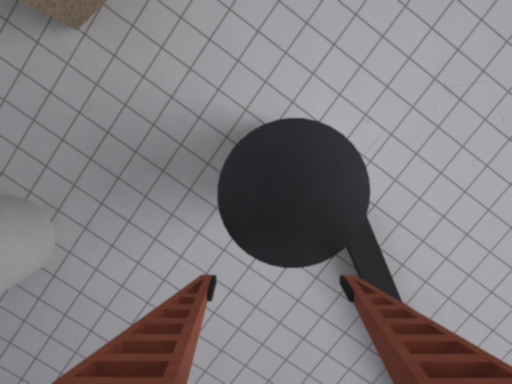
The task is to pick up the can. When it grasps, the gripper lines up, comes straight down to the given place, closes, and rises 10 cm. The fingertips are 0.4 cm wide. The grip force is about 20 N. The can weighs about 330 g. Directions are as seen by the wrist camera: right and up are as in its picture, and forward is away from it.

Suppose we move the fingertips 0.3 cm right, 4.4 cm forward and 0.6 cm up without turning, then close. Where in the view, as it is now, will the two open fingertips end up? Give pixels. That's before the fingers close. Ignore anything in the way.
(229, 249) and (325, 249)

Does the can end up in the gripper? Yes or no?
No

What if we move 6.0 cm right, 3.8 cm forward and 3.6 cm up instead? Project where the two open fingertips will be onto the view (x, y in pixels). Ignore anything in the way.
(330, 198) and (429, 198)

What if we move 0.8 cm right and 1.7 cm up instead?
(234, 241) and (357, 241)

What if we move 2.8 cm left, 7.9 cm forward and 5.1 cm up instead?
(189, 175) and (271, 175)

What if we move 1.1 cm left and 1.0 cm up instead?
(191, 256) and (314, 256)
